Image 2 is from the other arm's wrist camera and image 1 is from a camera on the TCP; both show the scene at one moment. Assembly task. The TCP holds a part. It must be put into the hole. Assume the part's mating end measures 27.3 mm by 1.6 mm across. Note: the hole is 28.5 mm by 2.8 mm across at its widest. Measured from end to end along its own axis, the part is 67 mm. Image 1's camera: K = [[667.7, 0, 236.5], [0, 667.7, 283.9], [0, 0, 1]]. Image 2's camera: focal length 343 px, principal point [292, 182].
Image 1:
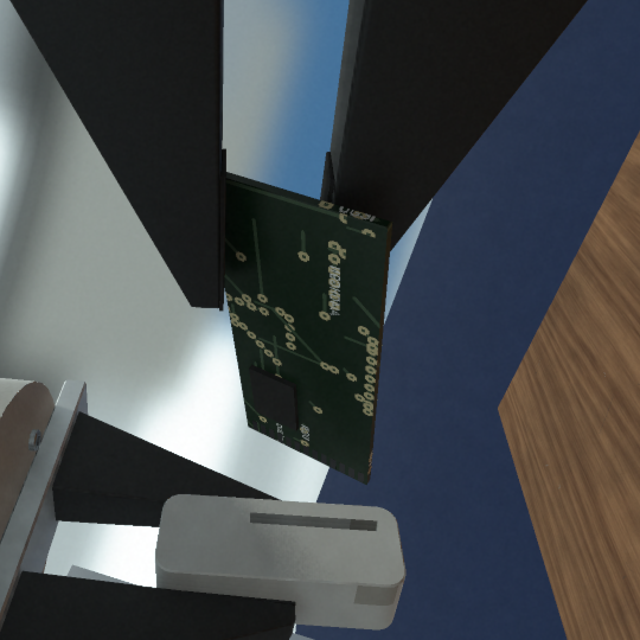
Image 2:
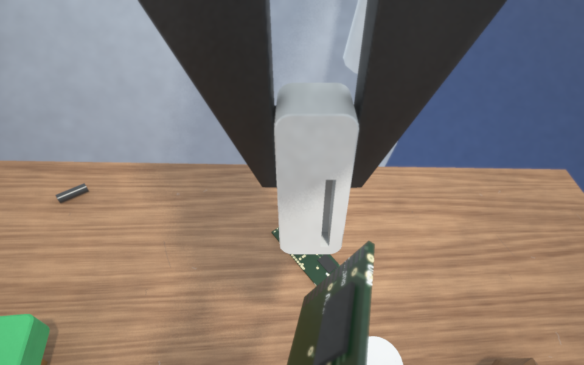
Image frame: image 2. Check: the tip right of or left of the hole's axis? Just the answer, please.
right
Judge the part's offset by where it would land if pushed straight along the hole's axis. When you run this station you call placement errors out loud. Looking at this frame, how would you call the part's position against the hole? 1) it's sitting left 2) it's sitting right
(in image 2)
2
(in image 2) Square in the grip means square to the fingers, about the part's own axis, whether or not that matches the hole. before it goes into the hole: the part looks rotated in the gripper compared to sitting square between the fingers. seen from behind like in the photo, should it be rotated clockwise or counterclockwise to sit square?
counterclockwise
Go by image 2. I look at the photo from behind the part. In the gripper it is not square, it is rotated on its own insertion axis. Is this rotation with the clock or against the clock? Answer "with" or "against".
with
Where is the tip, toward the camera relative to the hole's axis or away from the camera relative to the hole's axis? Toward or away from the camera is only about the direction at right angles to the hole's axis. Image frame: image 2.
toward
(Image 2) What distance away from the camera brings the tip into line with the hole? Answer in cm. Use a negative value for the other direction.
0.34
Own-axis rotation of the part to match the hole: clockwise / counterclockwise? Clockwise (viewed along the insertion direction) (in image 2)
counterclockwise
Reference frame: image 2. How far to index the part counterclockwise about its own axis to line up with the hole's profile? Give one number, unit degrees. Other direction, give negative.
30
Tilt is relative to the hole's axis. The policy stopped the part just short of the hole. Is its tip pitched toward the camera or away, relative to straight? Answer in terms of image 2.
Its tip is pitched away from the camera.
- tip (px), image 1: [306, 452]
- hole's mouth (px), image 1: [314, 521]
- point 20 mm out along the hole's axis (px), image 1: [323, 459]
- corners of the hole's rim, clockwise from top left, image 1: [250, 512], [377, 520], [379, 531], [249, 522]
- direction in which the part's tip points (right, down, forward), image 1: [0.10, 0.69, 0.72]
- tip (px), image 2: [336, 272]
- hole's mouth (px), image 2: [327, 216]
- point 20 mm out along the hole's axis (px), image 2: [333, 275]
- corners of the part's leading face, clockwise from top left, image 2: [304, 296], [368, 239], [374, 243], [309, 299]
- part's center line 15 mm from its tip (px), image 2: [326, 328]
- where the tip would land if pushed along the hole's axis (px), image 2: [329, 207]
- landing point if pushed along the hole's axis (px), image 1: [298, 519]
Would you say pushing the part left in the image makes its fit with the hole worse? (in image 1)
Yes
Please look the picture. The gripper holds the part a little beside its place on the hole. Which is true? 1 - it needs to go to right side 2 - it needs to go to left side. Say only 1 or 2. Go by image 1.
1
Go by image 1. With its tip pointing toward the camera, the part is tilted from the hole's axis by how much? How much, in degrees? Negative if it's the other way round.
-14
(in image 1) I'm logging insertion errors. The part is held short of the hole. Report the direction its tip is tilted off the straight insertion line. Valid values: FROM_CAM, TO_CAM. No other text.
FROM_CAM
